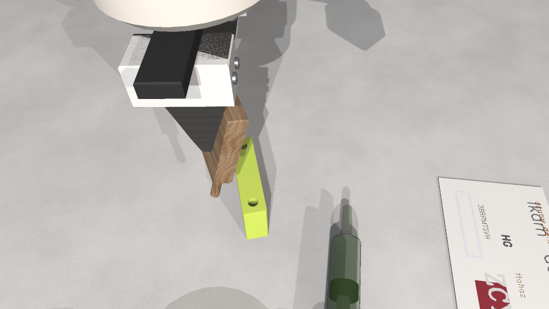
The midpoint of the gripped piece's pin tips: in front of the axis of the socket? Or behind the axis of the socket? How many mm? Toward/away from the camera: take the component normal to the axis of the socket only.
behind, 7.1 mm

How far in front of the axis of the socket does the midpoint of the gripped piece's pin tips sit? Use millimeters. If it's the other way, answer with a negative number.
-7.1

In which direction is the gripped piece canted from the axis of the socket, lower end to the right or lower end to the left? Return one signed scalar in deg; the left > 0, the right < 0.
15.2

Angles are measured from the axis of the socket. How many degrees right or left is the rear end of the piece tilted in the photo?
15.2° right.

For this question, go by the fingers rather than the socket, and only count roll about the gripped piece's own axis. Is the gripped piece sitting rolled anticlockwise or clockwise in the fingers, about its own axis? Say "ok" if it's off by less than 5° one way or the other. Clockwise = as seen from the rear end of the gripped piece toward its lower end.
anticlockwise

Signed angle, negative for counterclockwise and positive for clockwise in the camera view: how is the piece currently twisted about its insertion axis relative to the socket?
-10.6°

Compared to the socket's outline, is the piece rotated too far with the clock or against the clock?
against
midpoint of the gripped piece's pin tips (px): [204, 165]
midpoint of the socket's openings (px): [247, 172]
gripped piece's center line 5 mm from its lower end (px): [205, 158]
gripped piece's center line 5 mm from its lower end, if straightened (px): [203, 158]
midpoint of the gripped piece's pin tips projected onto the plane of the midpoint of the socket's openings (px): [205, 168]
